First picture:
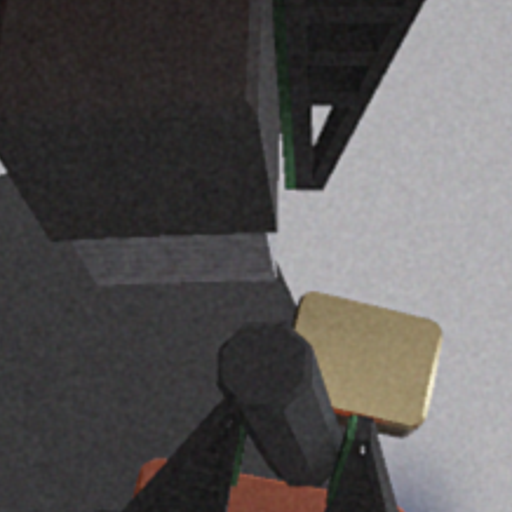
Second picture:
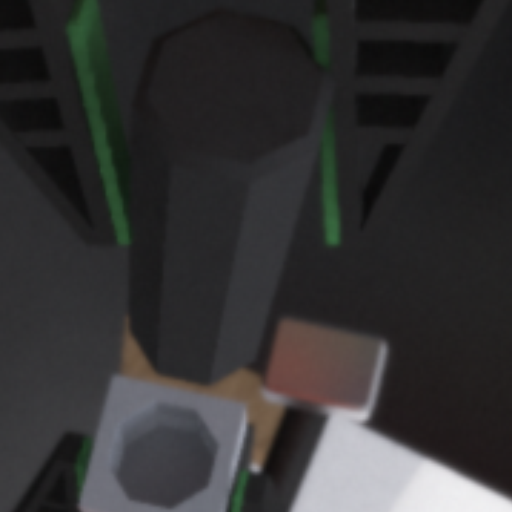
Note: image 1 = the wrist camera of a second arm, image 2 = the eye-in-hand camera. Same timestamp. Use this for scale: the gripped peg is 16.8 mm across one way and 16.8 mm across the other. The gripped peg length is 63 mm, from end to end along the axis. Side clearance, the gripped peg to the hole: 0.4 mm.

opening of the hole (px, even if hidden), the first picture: [189, 201]
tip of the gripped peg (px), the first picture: [263, 363]
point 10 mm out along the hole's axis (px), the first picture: [199, 233]
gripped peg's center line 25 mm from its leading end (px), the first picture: [282, 404]
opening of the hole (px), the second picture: [162, 454]
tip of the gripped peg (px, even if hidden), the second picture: [197, 324]
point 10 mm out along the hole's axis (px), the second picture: [159, 439]
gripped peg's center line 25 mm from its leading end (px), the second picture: [208, 251]
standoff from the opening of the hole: 50.9 mm
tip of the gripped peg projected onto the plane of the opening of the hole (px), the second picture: [204, 426]
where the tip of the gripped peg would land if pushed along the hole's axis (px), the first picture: [230, 242]
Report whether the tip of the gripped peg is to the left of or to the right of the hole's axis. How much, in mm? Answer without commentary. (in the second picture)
6.8 mm right
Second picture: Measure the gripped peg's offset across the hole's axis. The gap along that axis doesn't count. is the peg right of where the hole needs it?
yes
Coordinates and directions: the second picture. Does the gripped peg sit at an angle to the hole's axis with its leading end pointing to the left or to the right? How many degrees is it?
4° left
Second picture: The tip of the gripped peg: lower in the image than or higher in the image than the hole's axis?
higher
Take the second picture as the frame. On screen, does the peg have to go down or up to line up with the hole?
Down
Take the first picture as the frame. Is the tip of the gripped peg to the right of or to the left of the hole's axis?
right
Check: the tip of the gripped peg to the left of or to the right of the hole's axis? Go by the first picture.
right
